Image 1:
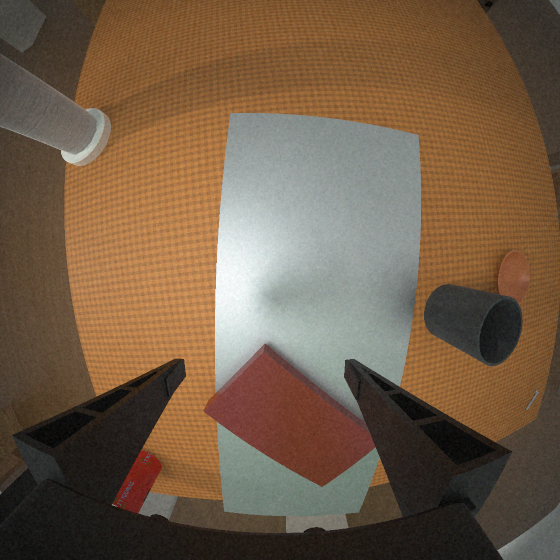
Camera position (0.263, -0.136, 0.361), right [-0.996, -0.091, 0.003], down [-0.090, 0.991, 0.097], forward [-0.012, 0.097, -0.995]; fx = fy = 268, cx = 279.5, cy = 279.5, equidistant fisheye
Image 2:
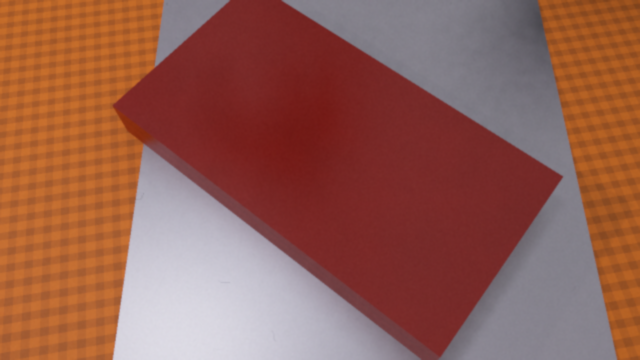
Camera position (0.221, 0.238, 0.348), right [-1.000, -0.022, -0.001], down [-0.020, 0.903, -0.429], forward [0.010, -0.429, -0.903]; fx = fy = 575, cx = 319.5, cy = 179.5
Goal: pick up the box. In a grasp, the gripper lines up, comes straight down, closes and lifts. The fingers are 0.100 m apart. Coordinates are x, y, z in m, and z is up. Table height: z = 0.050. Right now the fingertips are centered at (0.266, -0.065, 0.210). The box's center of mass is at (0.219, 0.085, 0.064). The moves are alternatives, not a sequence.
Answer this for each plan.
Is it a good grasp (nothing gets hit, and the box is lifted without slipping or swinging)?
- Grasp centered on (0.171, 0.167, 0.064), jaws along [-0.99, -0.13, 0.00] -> No.
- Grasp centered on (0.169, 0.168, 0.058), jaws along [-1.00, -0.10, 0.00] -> No.
